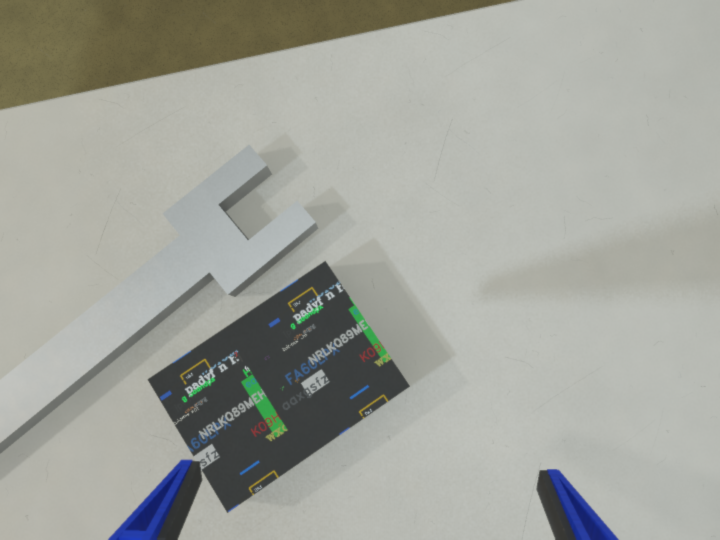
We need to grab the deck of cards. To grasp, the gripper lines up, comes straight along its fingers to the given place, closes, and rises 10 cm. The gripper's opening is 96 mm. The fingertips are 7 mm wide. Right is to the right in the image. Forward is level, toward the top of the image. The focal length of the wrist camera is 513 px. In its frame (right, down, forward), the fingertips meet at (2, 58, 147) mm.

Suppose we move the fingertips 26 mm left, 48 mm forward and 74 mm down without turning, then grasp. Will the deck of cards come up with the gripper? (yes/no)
no

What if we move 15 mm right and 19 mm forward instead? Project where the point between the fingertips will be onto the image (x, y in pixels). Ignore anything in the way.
(419, 405)

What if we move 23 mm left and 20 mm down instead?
(296, 458)

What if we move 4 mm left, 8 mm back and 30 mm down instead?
(356, 475)

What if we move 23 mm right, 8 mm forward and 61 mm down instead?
(424, 415)

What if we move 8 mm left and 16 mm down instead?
(343, 461)

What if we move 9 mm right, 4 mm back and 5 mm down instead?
(399, 485)

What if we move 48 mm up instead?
(367, 537)
